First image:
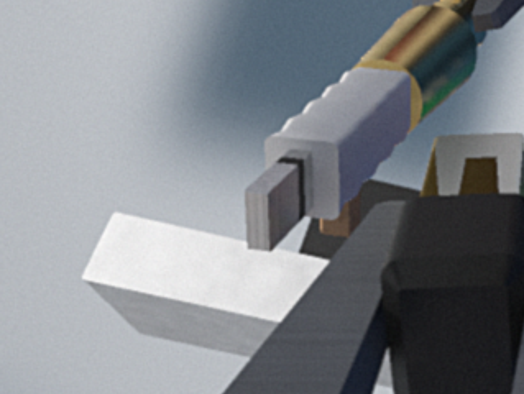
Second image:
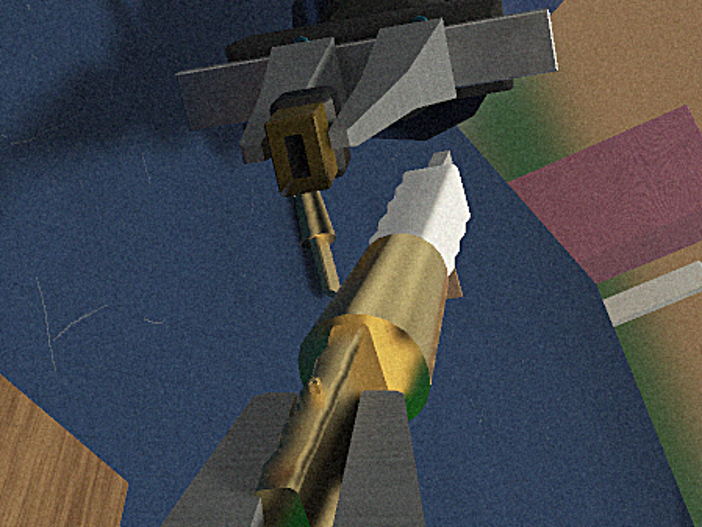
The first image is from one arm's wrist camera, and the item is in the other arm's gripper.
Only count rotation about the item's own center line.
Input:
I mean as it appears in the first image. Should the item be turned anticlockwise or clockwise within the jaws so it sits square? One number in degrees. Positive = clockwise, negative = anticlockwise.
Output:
-12
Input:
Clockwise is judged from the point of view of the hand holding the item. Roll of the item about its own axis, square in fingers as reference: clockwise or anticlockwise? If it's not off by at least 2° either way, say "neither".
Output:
Anticlockwise
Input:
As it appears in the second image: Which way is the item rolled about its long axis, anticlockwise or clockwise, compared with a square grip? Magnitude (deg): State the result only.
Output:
Anticlockwise, 12°
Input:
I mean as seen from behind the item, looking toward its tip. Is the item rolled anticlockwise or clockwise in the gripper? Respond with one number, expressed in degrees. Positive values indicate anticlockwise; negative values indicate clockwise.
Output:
+12
